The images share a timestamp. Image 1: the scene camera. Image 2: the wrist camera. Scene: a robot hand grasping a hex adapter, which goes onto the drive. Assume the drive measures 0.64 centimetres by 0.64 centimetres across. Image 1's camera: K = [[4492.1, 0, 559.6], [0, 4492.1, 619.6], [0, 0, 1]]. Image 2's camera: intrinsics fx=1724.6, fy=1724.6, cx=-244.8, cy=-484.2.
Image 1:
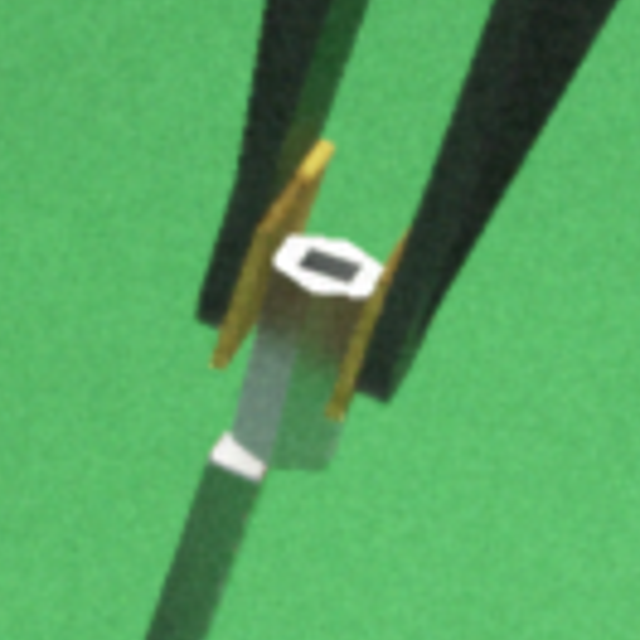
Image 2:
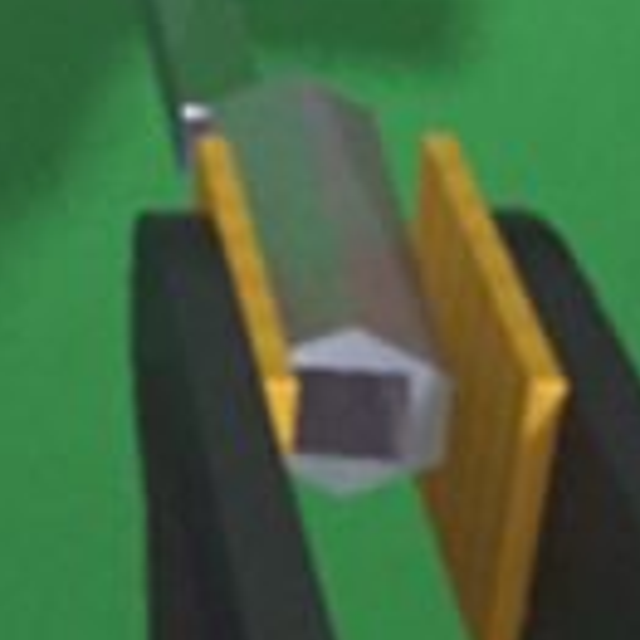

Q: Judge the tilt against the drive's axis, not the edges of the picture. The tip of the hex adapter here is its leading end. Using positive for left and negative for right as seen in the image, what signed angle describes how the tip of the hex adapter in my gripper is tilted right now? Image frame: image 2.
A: -4°
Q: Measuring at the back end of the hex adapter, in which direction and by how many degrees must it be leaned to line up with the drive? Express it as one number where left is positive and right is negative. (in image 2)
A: -4°
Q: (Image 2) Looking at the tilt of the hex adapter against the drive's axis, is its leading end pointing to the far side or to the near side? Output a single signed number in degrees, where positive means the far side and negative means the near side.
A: +4
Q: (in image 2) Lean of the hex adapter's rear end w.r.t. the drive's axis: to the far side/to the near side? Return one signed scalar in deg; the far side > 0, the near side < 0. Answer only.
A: -4
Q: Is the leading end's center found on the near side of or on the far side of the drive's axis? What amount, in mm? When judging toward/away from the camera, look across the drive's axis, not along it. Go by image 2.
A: 1 mm to the near side
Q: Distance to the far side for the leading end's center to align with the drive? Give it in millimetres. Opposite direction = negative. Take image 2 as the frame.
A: +1
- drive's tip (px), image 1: (242, 455)
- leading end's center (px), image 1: (283, 445)
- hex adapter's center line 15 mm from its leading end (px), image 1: (313, 328)
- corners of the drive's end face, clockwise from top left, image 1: (225, 430), (277, 453), (260, 479), (207, 456)
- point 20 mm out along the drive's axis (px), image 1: (295, 307)
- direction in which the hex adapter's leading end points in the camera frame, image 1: [-0.25, 0.83, 0.50]
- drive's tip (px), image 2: (226, 146)
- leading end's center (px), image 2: (287, 142)
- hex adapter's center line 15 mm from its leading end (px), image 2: (323, 308)
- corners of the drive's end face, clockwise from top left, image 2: (183, 112), (274, 111), (268, 180), (179, 181)
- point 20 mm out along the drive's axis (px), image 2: (295, 385)
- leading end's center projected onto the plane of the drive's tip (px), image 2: (280, 122)
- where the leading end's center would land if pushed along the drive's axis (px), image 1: (278, 459)
